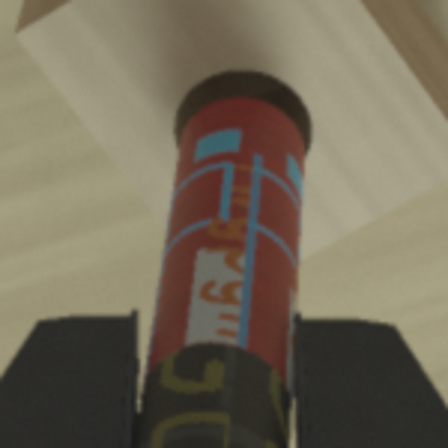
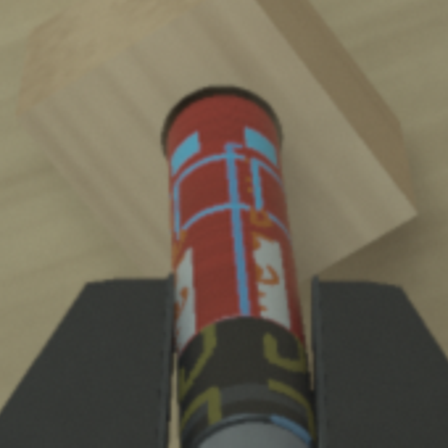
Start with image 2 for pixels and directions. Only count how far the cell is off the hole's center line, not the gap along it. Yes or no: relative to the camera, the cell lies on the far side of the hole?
No
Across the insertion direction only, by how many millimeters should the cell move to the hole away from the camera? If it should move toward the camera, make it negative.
+1 mm
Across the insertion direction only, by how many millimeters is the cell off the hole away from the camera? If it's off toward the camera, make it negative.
-1 mm
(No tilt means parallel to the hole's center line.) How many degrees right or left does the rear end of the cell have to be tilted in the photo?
2° left.
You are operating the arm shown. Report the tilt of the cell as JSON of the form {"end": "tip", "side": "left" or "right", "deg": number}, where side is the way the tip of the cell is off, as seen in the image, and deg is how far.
{"end": "tip", "side": "left", "deg": 2}
